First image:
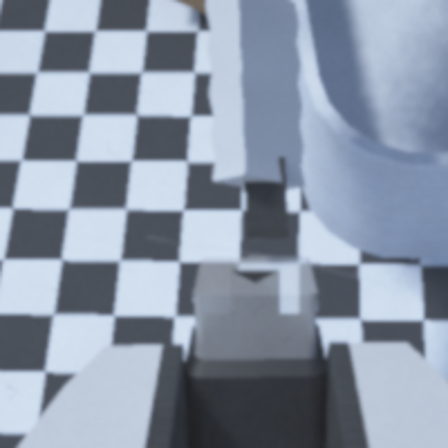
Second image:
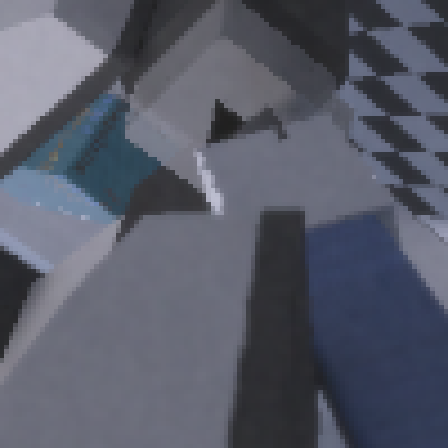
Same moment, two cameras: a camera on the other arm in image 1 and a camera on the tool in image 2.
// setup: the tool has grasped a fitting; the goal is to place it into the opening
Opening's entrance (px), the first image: (255, 274)
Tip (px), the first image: (262, 239)
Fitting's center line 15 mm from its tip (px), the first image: (257, 112)
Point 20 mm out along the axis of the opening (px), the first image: (253, 95)
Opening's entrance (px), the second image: (228, 128)
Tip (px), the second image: (256, 135)
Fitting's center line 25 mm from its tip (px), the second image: (313, 231)
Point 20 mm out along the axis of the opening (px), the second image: (211, 267)
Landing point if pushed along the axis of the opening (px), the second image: (258, 114)
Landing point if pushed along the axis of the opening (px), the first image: (263, 266)
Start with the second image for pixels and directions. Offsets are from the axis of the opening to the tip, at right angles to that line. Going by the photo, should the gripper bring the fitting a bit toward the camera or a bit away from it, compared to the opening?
A bit away from the camera, 2 mm.
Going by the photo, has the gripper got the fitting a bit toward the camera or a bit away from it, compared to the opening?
A bit toward the camera, 2 mm.
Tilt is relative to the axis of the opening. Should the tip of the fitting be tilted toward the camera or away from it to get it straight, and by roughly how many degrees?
Toward the camera, 19°
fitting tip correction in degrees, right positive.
11
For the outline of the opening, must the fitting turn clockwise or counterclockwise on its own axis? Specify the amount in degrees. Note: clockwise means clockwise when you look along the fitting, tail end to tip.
38° counterclockwise
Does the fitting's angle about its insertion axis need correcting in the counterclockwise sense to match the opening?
Yes.
